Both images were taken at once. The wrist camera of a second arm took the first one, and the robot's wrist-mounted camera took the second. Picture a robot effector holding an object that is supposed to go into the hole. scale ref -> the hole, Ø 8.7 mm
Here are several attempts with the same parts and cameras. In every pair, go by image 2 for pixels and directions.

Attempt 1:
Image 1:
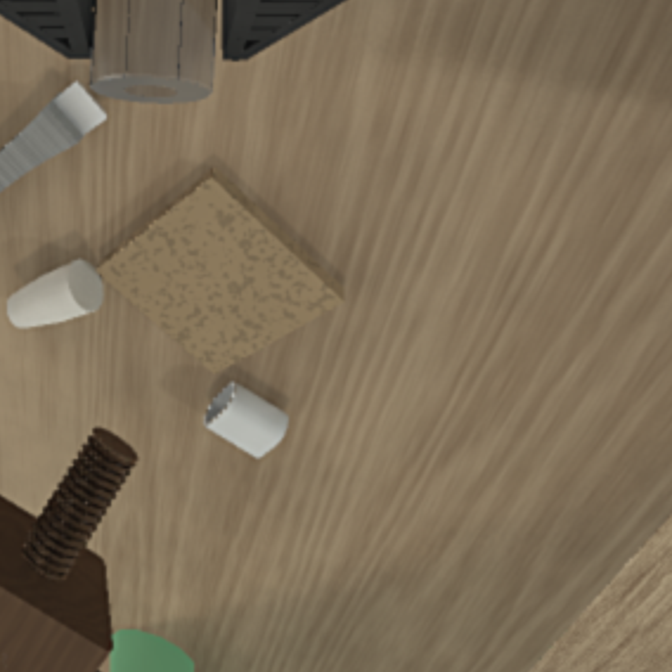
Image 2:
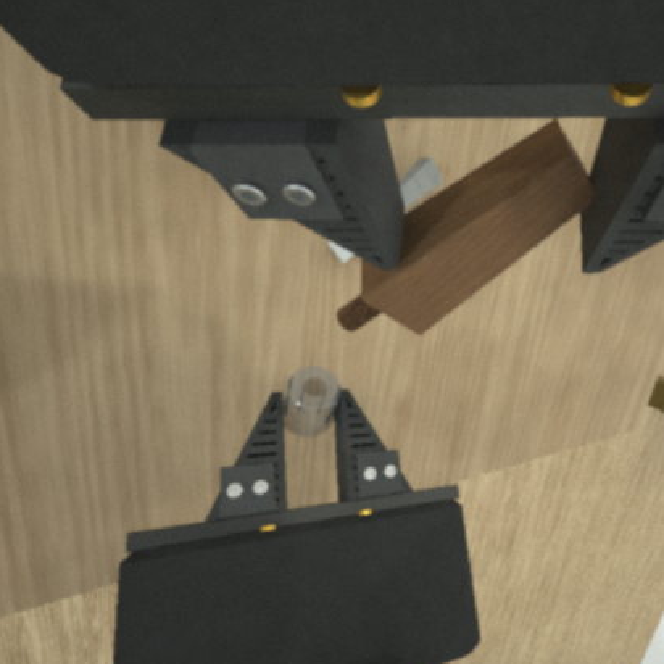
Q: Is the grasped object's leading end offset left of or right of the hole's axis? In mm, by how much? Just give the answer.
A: 4 mm right
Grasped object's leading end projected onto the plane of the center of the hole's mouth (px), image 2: (321, 403)

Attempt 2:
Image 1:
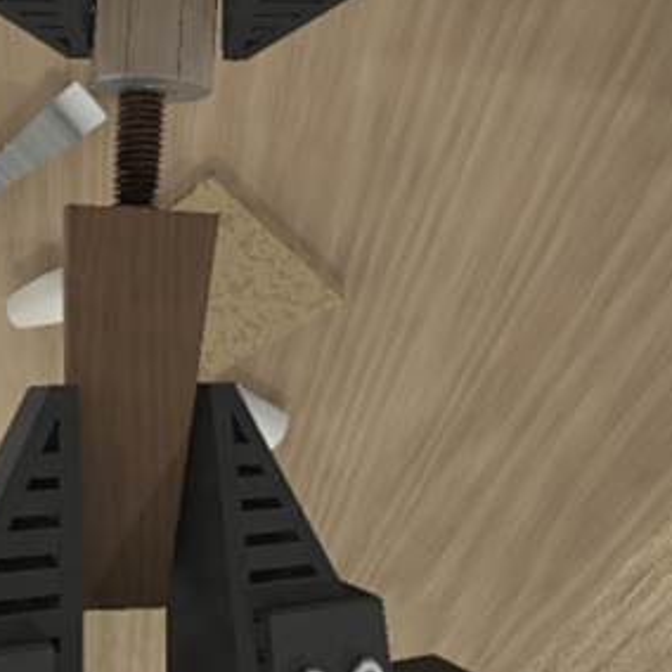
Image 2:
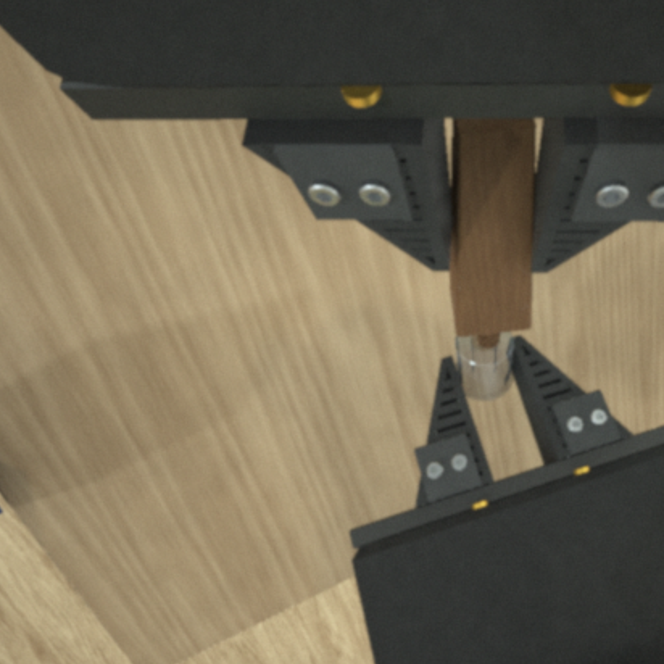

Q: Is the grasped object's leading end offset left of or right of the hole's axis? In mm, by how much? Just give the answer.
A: 1 mm right
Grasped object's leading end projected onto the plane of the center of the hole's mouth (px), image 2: (488, 339)

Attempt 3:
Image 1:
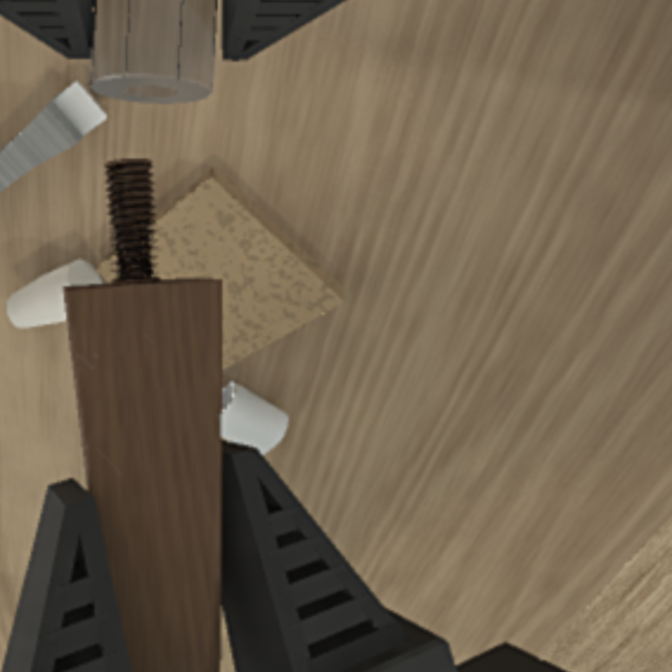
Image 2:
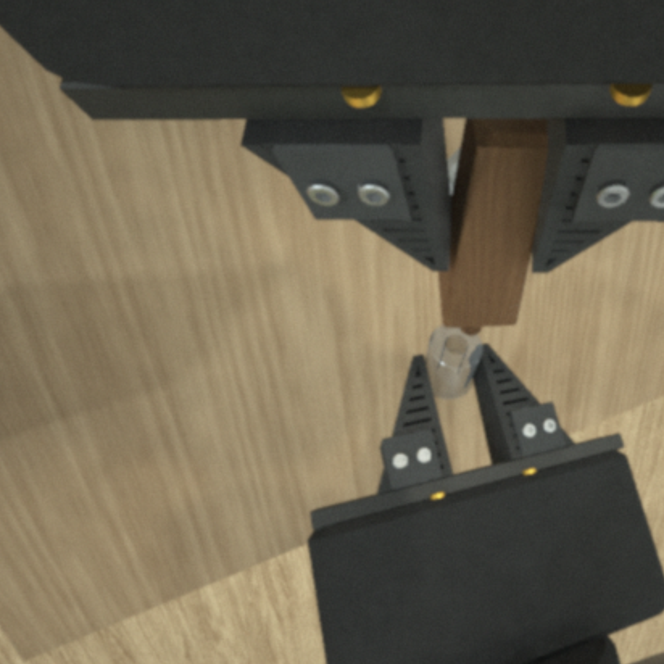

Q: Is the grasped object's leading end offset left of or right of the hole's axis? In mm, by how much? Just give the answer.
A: 3 mm right
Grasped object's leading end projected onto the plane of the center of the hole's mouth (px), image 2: (464, 344)

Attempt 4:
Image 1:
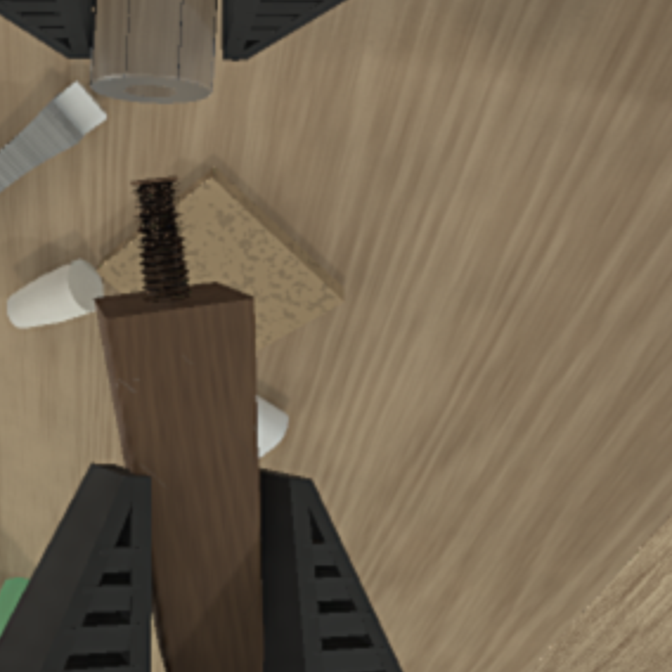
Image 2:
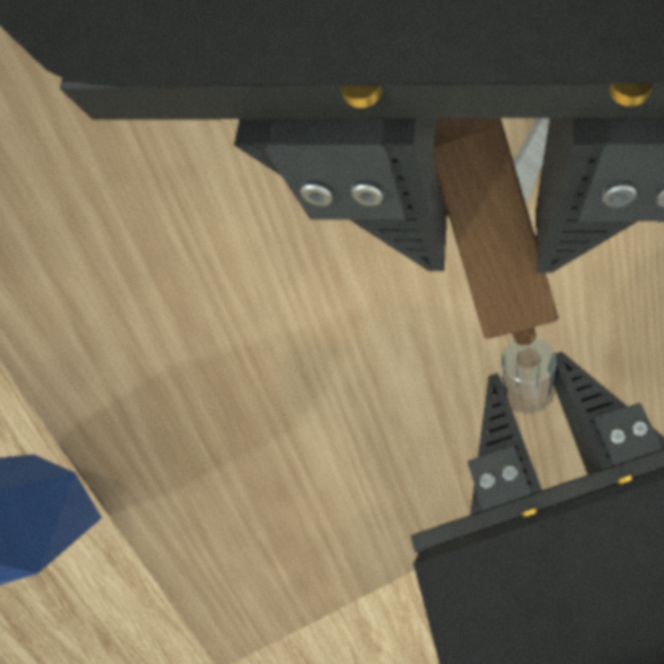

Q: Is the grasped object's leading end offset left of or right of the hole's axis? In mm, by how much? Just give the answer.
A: 1 mm left
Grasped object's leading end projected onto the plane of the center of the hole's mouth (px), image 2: (524, 358)
